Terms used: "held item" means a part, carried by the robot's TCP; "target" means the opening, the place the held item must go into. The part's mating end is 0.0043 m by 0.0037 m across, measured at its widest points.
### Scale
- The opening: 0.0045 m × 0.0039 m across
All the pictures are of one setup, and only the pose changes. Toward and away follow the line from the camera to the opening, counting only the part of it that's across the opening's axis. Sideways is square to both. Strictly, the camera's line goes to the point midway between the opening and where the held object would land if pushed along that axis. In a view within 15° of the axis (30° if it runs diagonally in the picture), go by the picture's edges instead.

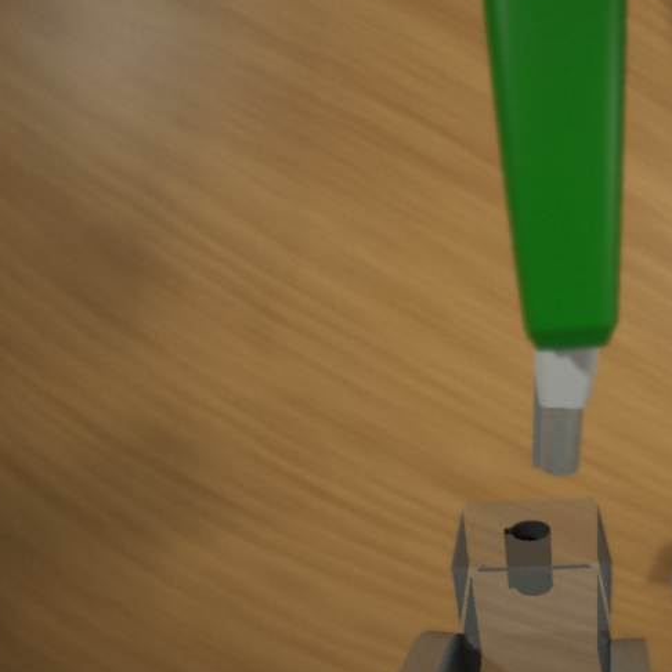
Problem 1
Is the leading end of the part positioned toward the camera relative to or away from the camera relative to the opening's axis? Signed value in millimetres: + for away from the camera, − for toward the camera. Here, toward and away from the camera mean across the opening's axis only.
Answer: -1.4
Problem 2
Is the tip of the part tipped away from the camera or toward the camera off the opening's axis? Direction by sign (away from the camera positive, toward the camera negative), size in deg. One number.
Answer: 4.6
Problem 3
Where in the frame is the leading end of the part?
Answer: (559, 466)
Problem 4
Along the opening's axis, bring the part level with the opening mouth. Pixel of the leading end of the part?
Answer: (561, 537)

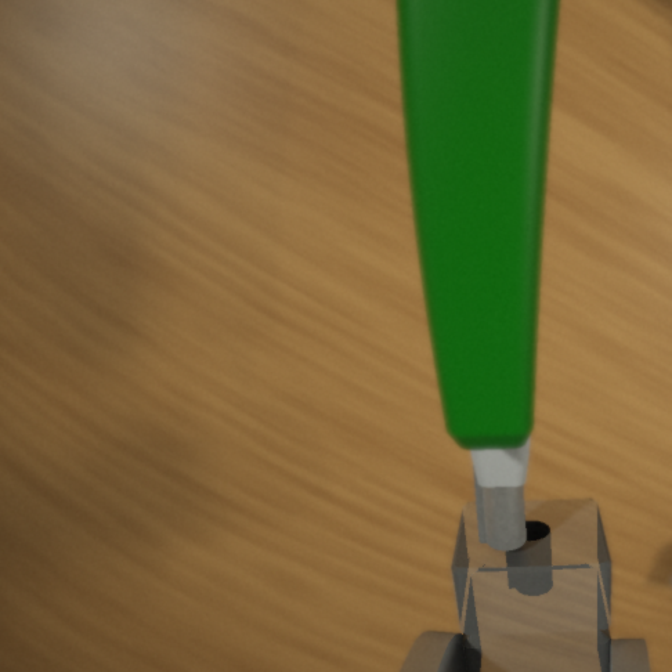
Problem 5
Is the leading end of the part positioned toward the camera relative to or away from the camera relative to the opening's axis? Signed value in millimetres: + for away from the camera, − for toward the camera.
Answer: -3.0
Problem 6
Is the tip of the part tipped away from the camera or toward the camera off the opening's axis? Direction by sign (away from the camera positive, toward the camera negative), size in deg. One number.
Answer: -0.2
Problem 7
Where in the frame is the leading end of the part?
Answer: (506, 540)
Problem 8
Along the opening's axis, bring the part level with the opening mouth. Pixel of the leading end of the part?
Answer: (506, 548)

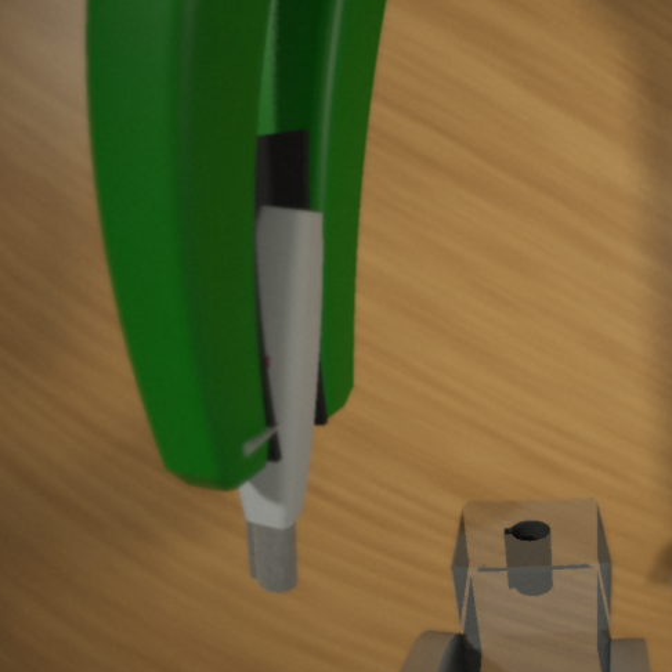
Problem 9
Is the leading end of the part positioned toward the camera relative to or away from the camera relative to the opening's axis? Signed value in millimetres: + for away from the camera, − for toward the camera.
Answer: -4.3
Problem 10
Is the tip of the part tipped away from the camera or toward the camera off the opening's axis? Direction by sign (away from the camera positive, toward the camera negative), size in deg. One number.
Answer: -0.7
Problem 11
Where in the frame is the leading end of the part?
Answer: (277, 581)
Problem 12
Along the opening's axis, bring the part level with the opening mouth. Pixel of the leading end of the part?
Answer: (279, 587)

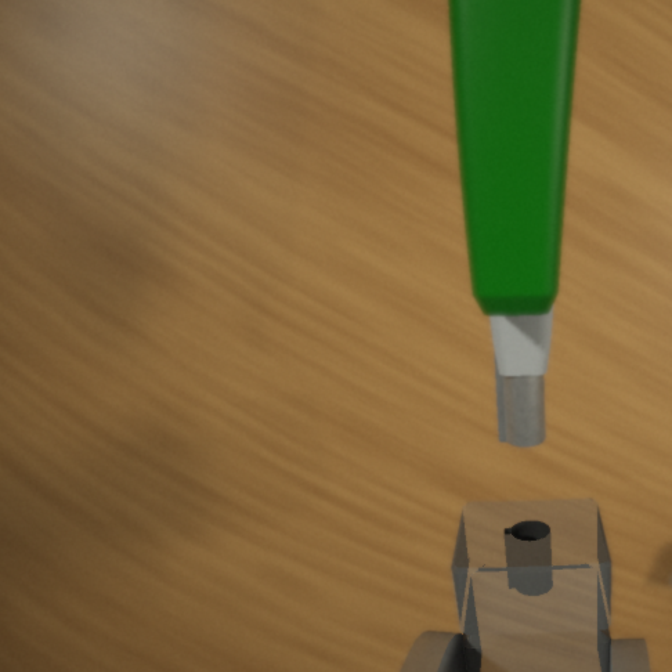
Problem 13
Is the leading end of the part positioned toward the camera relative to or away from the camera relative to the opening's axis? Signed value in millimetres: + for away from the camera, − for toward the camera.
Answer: 0.0
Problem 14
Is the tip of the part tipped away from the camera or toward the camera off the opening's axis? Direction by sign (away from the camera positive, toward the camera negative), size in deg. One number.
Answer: 0.0
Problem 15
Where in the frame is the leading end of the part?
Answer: (525, 439)
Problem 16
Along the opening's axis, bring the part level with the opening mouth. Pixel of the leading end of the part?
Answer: (530, 530)

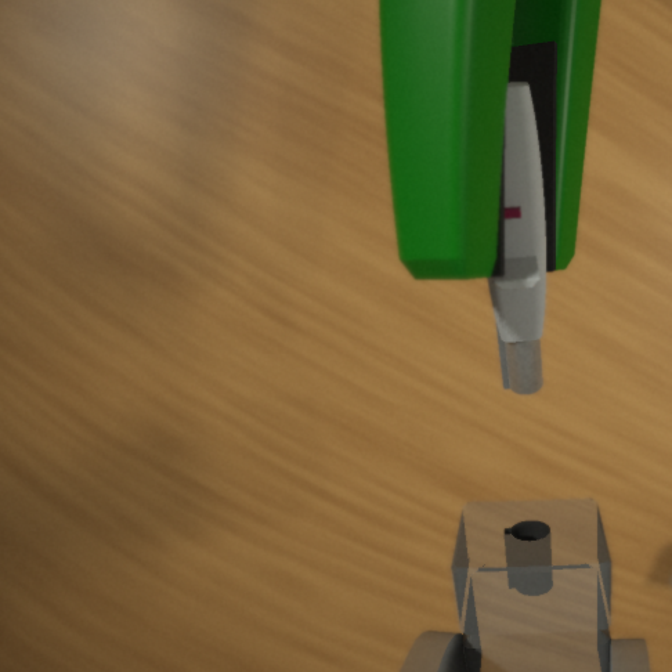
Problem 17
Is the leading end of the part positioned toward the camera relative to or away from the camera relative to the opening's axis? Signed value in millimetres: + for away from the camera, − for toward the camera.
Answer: 10.0
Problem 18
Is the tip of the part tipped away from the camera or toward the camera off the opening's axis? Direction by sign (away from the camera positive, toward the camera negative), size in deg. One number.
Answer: 17.6
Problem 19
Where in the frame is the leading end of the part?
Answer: (526, 385)
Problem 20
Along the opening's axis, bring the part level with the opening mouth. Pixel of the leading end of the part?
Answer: (530, 483)

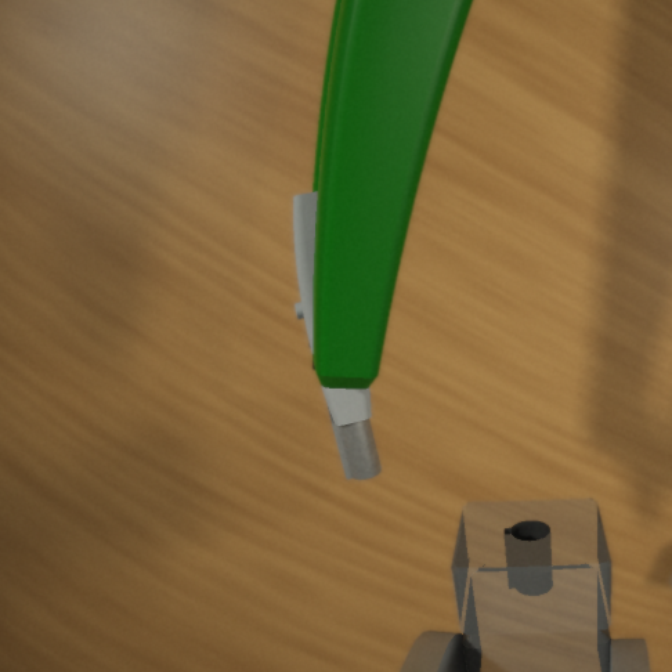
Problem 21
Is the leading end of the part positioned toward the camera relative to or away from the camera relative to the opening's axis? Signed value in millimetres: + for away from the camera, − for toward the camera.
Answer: 11.9
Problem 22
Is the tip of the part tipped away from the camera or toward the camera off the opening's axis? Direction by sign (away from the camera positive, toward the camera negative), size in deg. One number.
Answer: -2.5
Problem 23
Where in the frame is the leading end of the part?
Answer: (366, 473)
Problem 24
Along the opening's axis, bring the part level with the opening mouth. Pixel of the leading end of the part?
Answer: (369, 490)

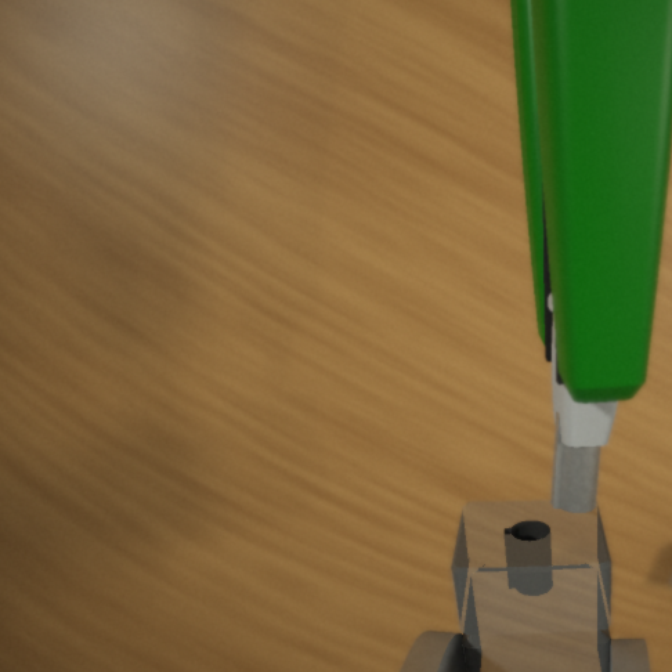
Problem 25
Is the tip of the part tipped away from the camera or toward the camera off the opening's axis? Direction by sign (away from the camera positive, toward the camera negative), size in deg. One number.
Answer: -4.6
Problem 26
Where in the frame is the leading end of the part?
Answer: (576, 505)
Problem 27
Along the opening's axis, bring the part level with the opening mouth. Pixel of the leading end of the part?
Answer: (576, 530)

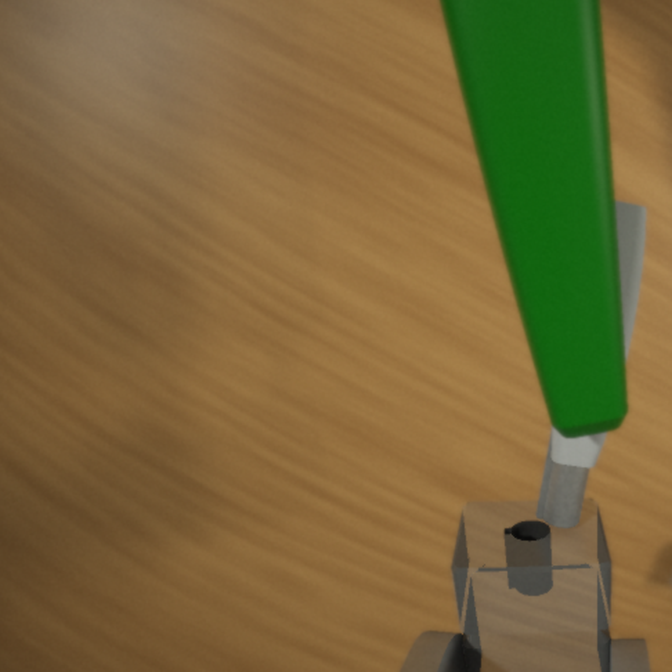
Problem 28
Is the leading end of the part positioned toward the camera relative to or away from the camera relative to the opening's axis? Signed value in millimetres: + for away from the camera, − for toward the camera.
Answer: 1.0
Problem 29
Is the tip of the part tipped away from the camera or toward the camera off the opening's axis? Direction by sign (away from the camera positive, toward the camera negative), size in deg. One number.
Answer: -3.5
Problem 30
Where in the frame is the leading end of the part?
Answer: (560, 519)
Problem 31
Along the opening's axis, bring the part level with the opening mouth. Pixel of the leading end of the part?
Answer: (560, 523)
